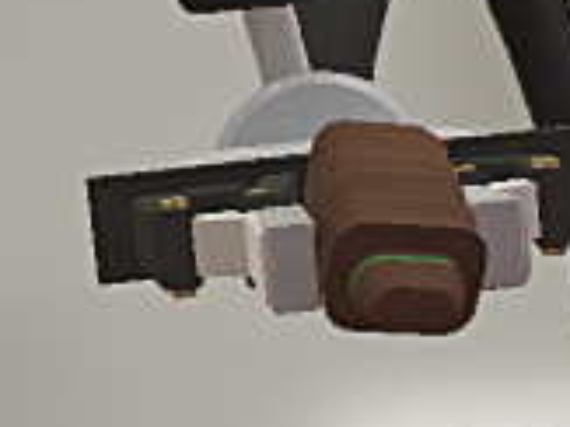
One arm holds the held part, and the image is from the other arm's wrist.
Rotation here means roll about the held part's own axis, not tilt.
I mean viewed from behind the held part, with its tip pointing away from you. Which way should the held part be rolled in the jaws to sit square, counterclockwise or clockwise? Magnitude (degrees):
clockwise, 11.5°

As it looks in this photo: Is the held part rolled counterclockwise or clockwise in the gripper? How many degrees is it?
clockwise, 11.5°

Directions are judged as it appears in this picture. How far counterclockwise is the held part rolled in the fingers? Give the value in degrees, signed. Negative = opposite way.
-11.5
